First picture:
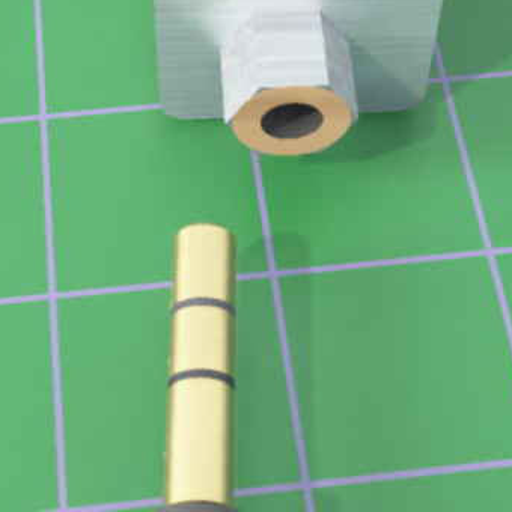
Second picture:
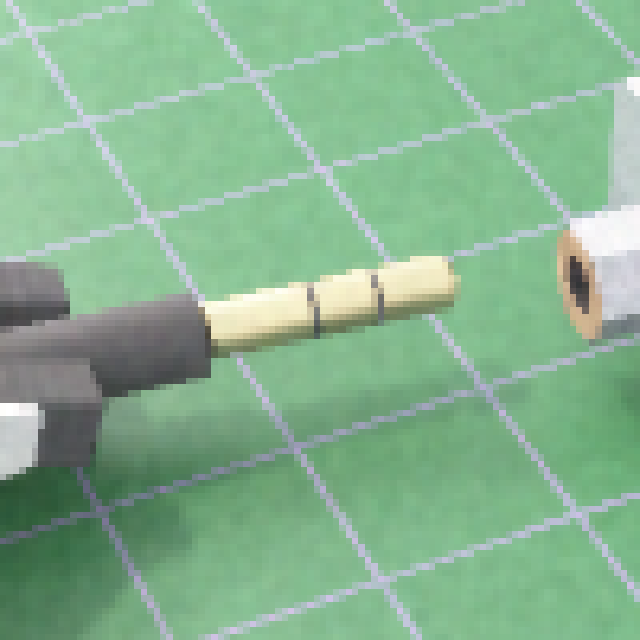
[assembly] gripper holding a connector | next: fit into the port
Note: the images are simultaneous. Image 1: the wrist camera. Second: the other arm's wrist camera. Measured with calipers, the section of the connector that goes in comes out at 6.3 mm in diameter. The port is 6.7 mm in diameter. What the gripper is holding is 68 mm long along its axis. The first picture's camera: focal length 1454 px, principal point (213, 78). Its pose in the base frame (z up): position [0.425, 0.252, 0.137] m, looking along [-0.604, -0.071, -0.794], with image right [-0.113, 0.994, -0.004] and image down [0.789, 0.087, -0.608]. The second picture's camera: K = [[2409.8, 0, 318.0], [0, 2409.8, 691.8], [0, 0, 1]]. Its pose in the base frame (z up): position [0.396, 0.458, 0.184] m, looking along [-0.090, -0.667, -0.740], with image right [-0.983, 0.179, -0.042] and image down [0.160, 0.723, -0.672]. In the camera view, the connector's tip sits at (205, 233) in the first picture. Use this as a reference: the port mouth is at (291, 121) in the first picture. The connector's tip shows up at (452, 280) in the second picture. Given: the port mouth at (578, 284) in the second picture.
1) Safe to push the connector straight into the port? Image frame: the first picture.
No. Swing the connector's tail end 3.7° right, pivoting on its tip. Shift the connector 9.7 mm right and 2.4 mm towards the camera. Then push it straight in.
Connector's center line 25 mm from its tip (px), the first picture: (199, 469)
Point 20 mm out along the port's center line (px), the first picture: (308, 289)
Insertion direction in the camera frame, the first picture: [-0.05, -0.79, 0.61]
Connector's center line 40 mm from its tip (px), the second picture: (113, 352)
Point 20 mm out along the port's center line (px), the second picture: (412, 327)
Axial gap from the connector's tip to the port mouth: 11.5 mm
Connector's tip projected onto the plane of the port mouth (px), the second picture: (544, 256)
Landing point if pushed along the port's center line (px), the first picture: (200, 140)
